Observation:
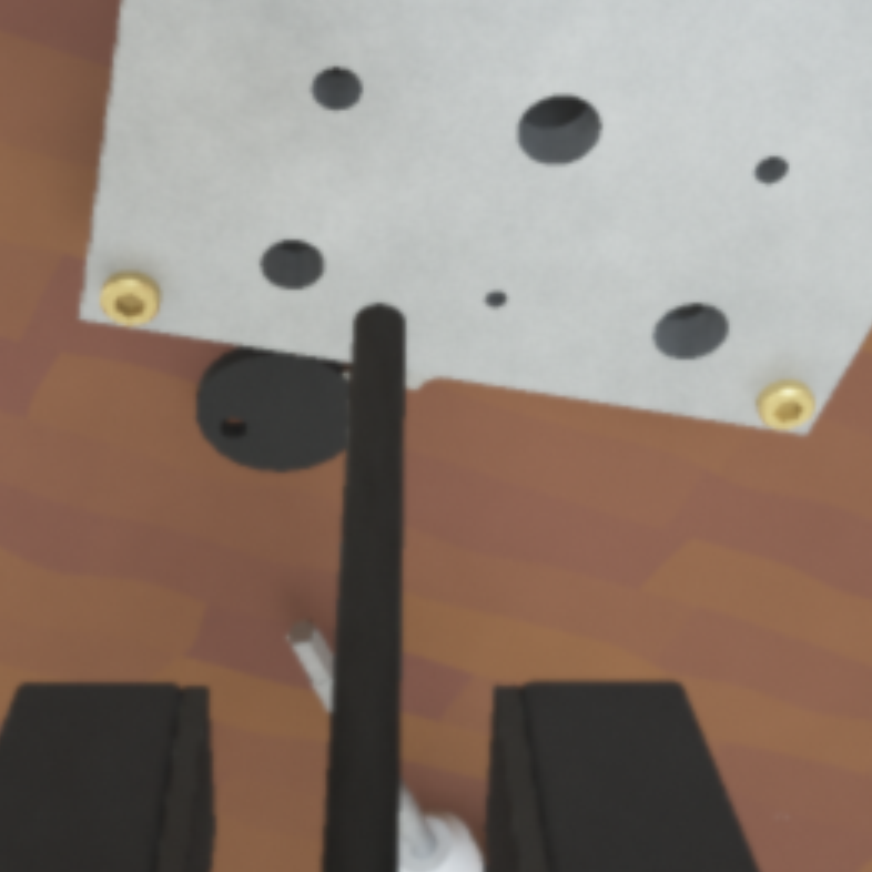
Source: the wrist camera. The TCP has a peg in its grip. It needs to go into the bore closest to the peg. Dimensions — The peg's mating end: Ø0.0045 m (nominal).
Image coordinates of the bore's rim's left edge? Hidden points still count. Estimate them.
(311, 89)

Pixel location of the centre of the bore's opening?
(337, 89)

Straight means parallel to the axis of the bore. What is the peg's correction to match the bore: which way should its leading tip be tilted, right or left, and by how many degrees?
Left, 2.5 degrees

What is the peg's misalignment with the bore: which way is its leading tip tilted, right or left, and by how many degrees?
Right, 2.5 degrees

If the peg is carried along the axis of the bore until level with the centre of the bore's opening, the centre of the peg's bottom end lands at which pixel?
(373, 117)

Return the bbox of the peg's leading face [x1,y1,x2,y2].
[358, 303, 401, 336]

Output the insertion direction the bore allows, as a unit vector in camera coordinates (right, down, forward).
[-0.01, -0.61, 0.79]

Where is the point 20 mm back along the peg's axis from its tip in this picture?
(373, 501)

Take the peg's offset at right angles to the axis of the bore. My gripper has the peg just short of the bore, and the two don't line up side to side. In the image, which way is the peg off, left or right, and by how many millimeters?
Right, 3.7 mm

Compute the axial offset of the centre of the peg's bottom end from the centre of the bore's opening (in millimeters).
31.3

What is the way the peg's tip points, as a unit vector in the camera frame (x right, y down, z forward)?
[0.04, -0.61, 0.79]

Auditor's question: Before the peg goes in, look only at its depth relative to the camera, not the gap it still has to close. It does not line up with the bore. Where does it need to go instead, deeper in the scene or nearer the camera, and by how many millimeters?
Nearer the camera, 3.4 mm

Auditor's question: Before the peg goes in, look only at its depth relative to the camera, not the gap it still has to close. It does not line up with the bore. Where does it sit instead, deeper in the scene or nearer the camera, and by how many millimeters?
Deeper in the scene, 3.4 mm
